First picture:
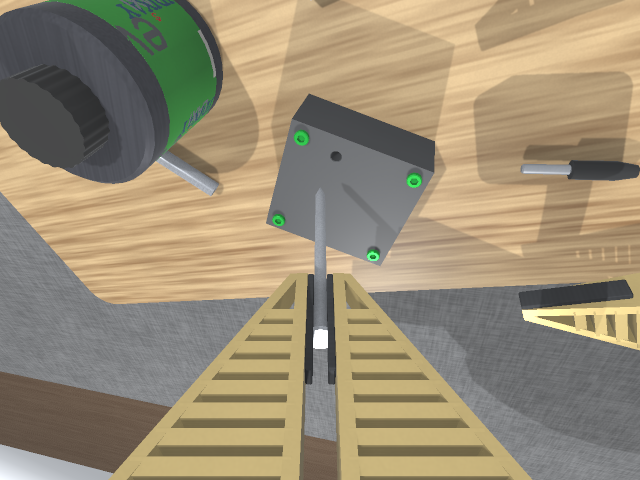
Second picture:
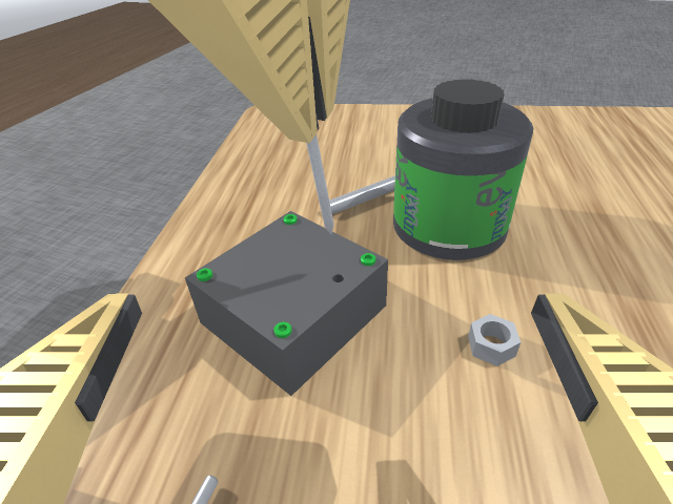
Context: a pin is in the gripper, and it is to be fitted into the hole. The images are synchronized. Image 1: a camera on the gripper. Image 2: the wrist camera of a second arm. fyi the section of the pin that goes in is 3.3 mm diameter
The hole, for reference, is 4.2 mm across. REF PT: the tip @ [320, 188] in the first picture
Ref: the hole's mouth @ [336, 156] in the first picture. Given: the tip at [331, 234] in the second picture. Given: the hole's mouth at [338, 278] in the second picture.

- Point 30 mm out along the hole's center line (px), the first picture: [318, 200]
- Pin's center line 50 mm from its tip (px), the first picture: [320, 293]
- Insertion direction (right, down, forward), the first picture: [0.22, -0.63, 0.74]
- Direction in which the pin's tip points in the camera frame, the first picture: [0.00, -0.64, 0.77]
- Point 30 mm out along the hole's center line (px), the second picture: [334, 211]
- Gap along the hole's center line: 18 mm
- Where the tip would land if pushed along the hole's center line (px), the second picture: [333, 272]
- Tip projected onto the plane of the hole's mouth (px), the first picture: [330, 162]
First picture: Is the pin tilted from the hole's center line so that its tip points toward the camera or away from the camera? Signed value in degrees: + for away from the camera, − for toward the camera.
4.7
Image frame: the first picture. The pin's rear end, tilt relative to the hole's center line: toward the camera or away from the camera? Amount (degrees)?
Toward, 4.7 degrees
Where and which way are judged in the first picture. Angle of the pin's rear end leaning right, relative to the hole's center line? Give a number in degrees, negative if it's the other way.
12.0
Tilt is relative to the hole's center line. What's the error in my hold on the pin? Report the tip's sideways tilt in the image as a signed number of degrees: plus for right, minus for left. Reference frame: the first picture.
-12.0°
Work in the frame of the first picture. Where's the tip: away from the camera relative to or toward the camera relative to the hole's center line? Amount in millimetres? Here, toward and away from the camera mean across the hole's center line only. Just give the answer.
Away, 3 mm
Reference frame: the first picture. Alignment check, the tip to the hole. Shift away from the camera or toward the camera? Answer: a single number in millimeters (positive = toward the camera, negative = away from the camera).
3
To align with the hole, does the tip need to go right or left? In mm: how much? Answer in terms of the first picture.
Right, 1 mm
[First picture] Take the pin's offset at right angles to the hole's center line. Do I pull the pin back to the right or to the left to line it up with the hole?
right
